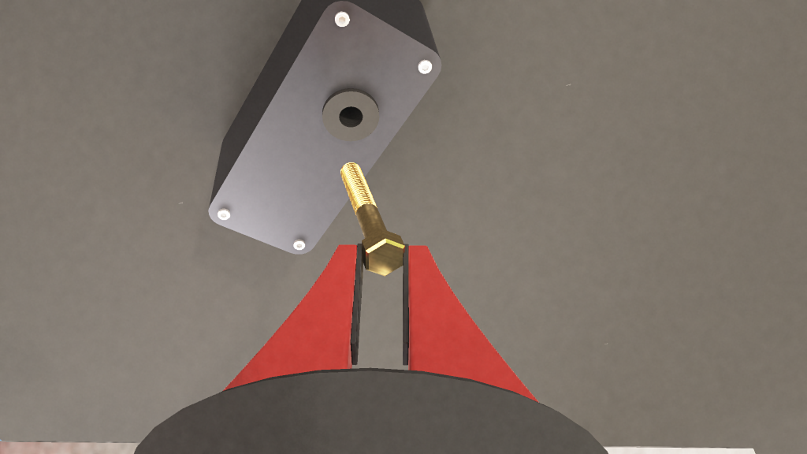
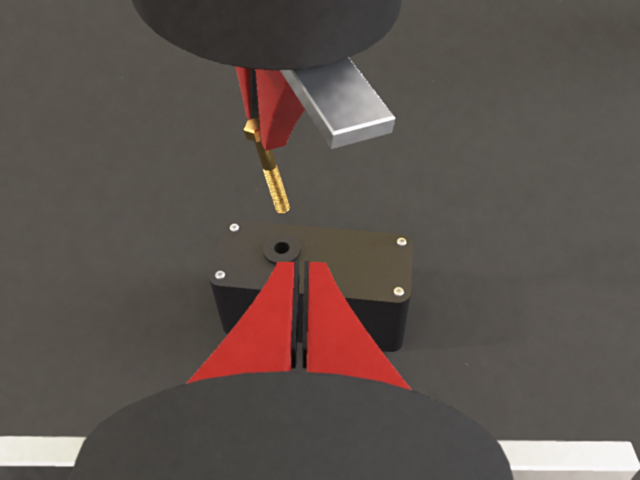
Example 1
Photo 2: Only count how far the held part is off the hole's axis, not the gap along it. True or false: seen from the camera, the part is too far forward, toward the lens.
True
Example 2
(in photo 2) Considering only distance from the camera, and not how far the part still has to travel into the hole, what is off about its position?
It is too close to the camera
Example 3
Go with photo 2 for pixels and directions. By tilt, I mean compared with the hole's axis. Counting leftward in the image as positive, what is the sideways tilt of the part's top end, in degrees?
9°
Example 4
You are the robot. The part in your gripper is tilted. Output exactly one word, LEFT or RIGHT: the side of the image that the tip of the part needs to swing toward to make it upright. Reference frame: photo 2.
LEFT
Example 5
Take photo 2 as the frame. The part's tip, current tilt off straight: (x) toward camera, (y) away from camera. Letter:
x
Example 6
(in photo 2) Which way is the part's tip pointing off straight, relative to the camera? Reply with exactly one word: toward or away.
toward
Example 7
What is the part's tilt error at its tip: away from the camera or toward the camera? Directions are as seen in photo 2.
The tip is off by 6° toward the camera.
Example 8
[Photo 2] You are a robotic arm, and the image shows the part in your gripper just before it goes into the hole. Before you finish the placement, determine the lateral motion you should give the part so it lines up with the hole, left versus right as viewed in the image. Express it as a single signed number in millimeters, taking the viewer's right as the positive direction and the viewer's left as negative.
-2.4 mm
